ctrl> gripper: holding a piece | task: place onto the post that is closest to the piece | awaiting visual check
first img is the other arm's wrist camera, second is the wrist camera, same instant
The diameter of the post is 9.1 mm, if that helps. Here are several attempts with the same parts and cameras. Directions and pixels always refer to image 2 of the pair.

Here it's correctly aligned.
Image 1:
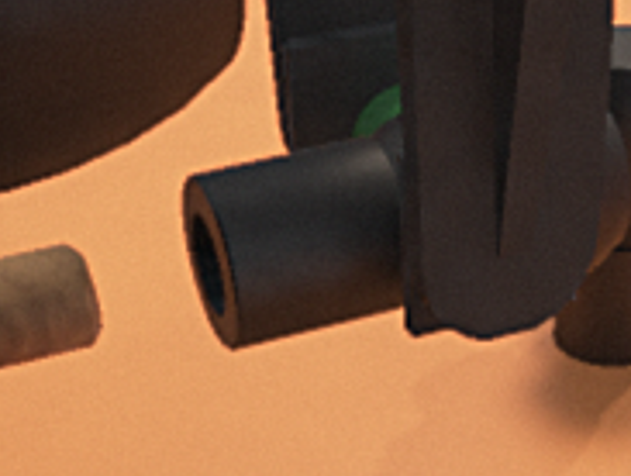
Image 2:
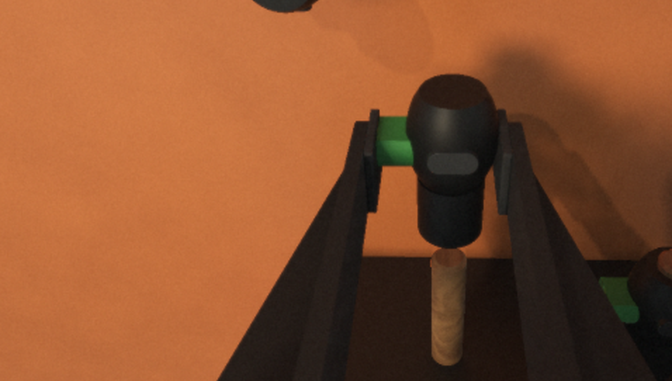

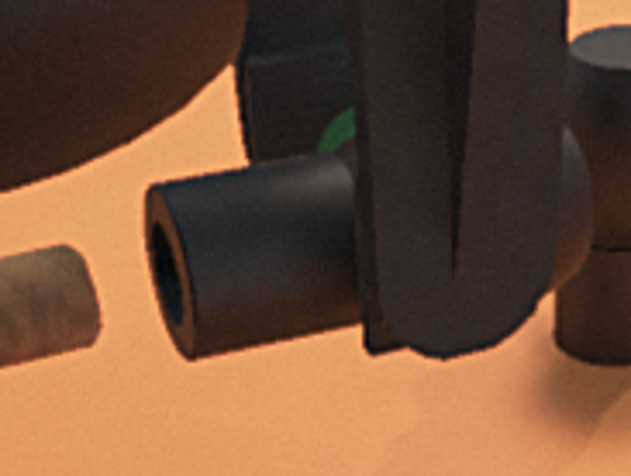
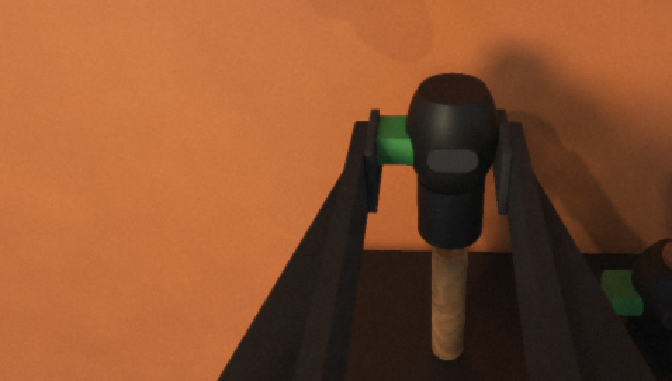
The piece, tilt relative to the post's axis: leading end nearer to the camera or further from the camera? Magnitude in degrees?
nearer, 2.2°
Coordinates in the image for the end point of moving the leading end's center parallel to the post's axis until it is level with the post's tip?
[449, 248]
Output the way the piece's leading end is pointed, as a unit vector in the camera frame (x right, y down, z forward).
[0.02, 0.84, 0.55]

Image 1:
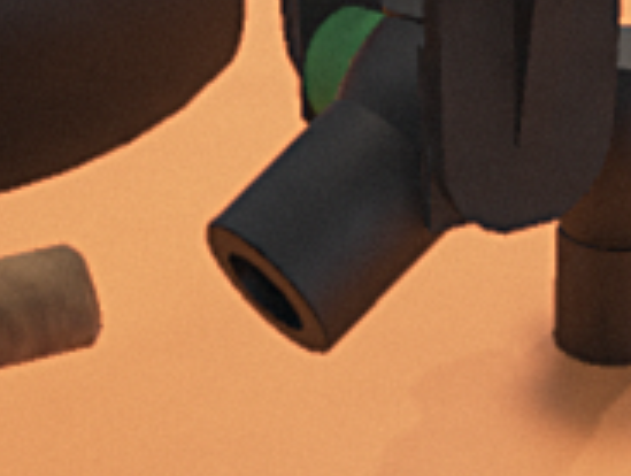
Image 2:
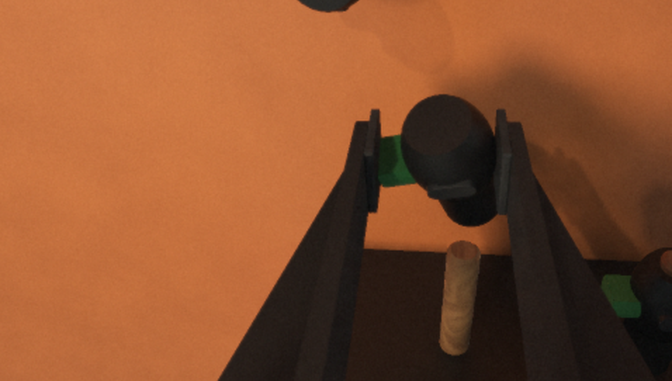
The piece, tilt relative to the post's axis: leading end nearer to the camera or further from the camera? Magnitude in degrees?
further, 26.8°
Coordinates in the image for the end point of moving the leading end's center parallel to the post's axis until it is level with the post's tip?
[468, 241]
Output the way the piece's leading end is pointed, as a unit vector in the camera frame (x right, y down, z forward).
[0.27, 0.49, 0.83]

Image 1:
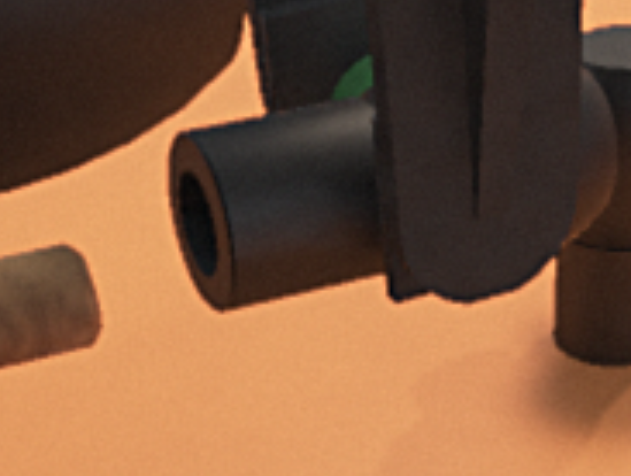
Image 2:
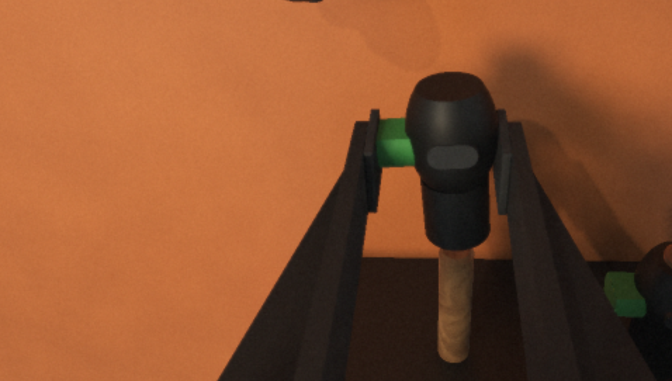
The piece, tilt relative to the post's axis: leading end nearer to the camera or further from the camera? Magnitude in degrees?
nearer, 2.4°
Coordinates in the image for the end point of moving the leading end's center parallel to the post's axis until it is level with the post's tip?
[456, 260]
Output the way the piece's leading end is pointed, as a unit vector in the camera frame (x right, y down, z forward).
[0.09, 0.86, 0.50]

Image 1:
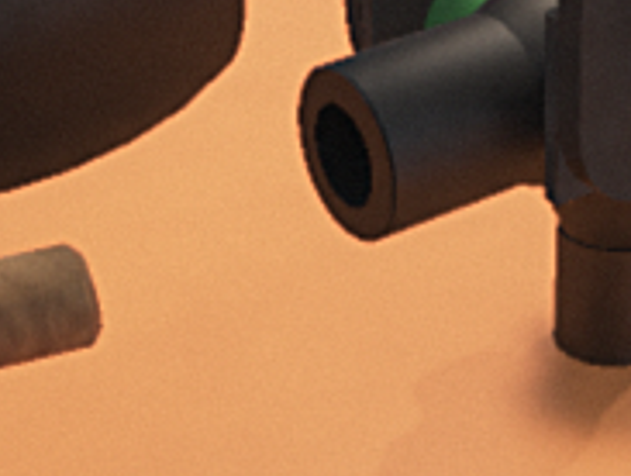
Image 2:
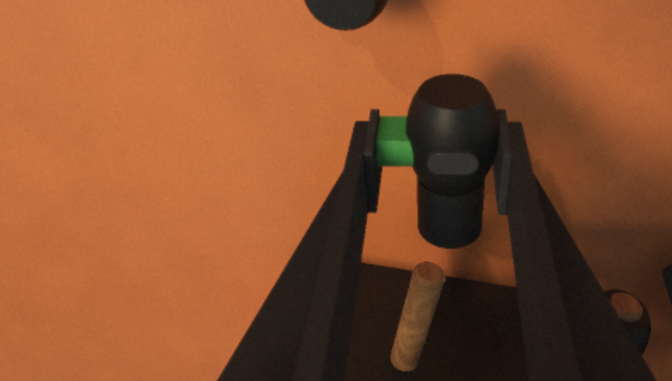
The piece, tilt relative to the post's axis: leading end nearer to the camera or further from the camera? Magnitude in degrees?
further, 3.8°
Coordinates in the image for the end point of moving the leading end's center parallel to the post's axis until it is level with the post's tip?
[430, 291]
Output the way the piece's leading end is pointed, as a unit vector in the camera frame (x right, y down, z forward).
[0.02, 0.82, 0.58]
